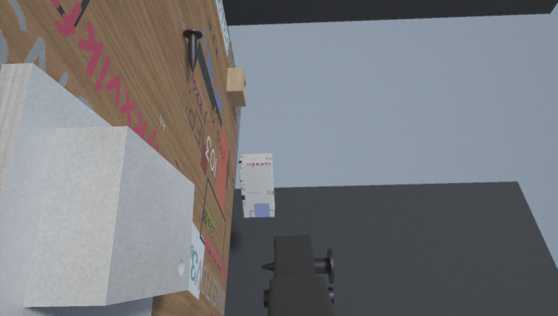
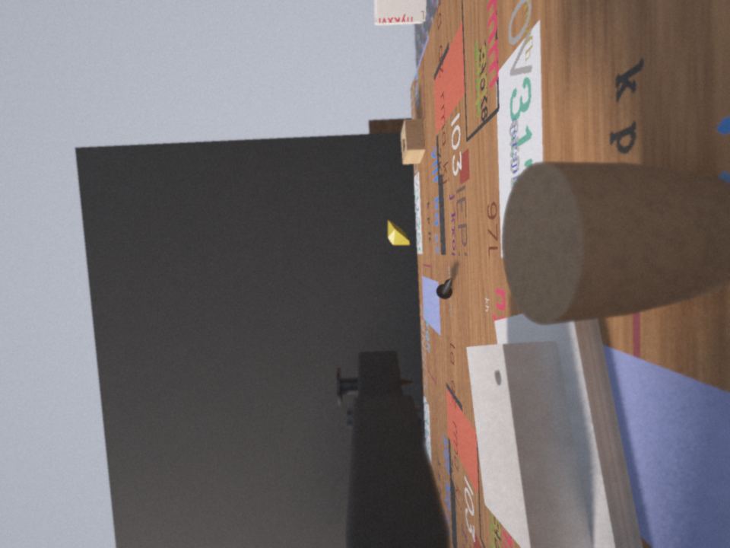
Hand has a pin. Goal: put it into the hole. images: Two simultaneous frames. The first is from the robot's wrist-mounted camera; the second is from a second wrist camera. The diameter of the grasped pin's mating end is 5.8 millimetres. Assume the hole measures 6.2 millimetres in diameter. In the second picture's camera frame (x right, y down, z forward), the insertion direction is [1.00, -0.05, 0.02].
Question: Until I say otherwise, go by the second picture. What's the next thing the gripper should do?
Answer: It's lined up and straight, so slide it straight in.
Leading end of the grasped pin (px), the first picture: [261, 266]
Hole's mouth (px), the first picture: [181, 267]
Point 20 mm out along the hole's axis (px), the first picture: [234, 266]
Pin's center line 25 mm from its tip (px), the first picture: [328, 265]
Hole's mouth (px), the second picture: [497, 376]
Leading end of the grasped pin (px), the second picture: [412, 382]
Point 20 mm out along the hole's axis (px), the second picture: [441, 380]
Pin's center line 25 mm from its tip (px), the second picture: [341, 386]
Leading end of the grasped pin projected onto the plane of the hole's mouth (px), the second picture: [498, 376]
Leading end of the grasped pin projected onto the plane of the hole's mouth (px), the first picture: [181, 268]
